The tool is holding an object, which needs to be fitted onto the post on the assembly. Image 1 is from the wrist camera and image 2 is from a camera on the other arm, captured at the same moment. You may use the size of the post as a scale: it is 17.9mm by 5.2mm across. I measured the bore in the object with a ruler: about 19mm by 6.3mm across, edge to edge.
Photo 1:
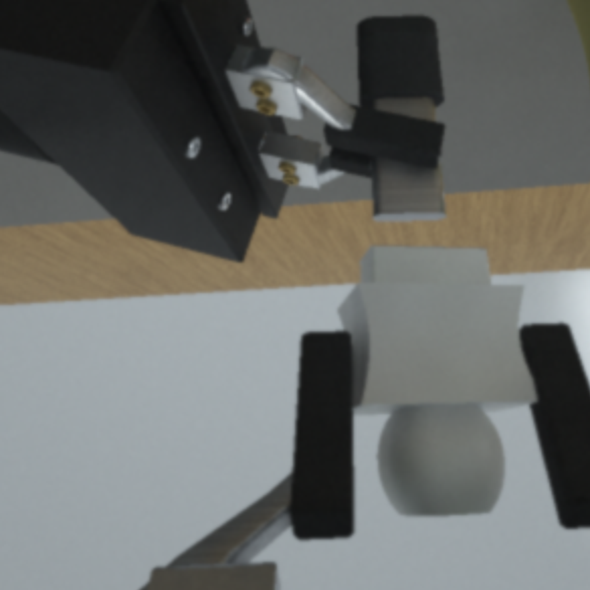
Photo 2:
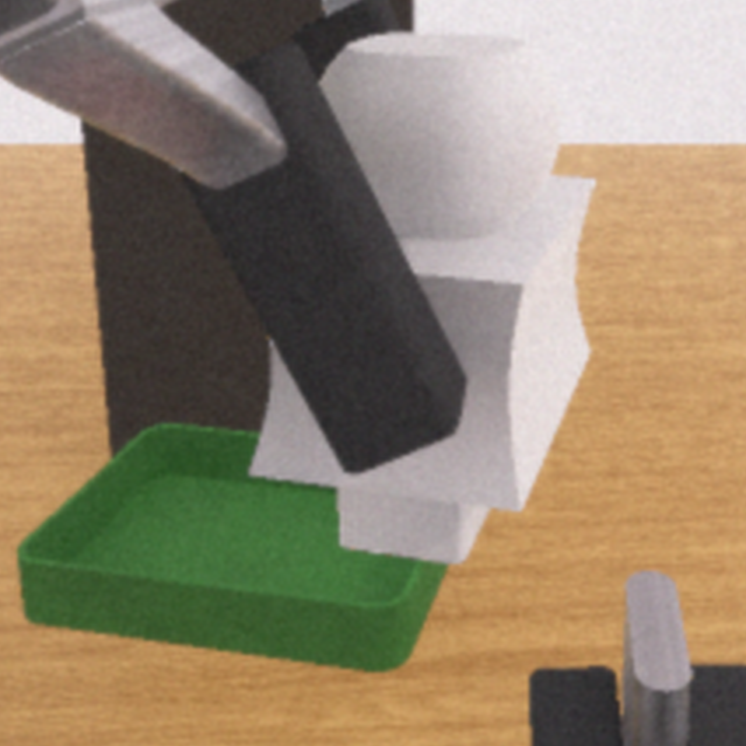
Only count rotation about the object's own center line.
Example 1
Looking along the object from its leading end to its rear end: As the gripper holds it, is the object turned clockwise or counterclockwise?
Counterclockwise
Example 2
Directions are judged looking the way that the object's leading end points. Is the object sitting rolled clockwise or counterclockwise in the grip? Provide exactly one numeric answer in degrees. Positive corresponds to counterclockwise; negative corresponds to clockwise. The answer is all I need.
-12
